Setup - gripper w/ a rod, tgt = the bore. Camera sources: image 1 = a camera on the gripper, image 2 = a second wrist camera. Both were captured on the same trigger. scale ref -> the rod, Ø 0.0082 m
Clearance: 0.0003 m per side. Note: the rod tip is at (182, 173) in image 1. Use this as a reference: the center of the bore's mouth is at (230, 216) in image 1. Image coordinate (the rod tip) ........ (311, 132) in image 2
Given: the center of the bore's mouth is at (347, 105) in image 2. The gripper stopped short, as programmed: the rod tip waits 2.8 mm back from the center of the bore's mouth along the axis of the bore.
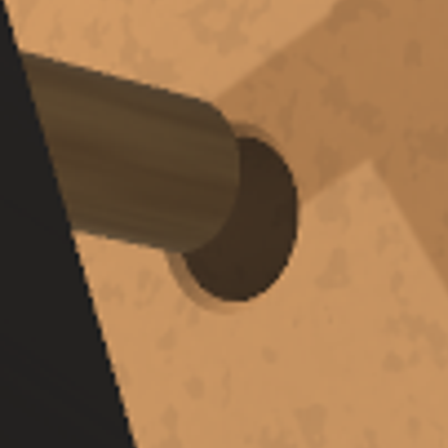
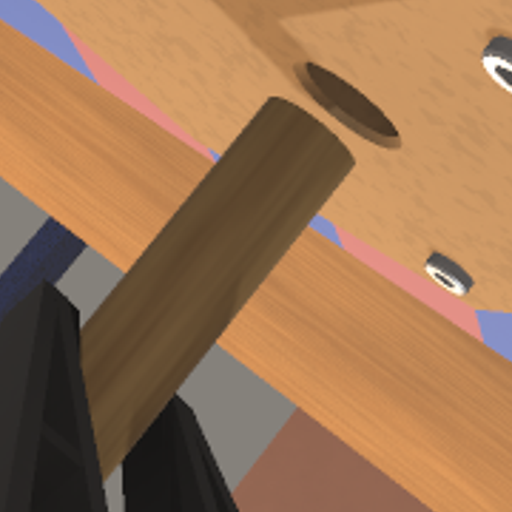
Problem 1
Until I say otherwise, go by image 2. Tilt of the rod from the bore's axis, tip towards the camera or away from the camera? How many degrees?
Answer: 0°
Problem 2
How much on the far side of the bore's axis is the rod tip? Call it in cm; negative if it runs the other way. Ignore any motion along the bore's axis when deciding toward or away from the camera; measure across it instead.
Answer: 0.2
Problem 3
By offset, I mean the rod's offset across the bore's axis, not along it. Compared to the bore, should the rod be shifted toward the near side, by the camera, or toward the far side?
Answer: Toward the near side, 2 mm.
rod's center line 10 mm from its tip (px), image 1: (61, 144)
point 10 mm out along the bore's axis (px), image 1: (110, 188)
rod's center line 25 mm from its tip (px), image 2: (99, 396)
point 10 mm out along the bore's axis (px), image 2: (264, 208)
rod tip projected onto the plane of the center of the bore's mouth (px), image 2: (333, 104)
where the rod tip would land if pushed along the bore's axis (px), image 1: (214, 181)
